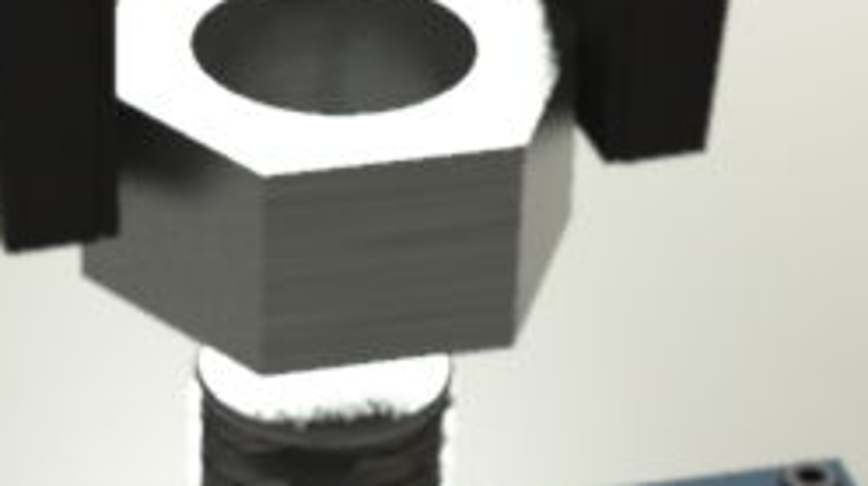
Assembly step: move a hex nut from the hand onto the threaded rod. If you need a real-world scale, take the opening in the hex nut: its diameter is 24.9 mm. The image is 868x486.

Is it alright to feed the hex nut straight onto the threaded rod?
Yes. It's lined up and straight, so push it straight on.
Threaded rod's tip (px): (324, 362)
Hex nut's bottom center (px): (329, 248)
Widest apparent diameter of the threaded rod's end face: 243 px
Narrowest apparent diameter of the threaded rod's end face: 132 px
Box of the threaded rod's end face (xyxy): [202, 297, 445, 430]
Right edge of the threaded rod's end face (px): (446, 366)
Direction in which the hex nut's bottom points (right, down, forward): [-0.05, 0.83, 0.56]
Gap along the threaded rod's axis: 11.7 mm
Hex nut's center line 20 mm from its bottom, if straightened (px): (335, 48)
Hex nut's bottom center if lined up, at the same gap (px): (327, 250)
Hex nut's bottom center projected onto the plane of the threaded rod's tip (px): (325, 360)
